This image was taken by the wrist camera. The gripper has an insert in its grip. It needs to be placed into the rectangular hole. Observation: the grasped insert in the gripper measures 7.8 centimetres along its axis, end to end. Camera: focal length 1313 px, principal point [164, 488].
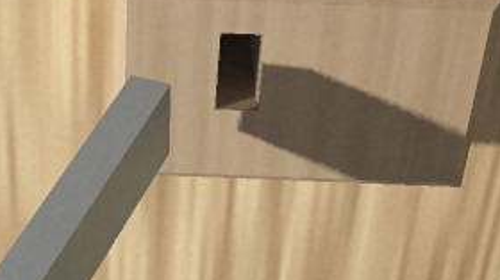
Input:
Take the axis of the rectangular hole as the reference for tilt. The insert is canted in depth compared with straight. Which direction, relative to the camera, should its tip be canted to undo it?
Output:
Away from the camera
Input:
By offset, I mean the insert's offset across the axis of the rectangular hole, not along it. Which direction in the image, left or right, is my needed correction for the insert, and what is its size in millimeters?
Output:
Right, 11.4 mm
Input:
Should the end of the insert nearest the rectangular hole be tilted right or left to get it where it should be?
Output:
left
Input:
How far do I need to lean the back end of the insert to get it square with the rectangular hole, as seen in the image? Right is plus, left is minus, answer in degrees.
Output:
20.6°
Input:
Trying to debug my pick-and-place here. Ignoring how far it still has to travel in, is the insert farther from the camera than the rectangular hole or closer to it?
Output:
Closer
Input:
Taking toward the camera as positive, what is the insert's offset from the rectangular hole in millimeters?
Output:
0.7 mm
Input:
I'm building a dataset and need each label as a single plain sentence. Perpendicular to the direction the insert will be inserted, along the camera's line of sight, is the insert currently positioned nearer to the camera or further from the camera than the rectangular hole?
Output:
It is positioned nearer to the camera.
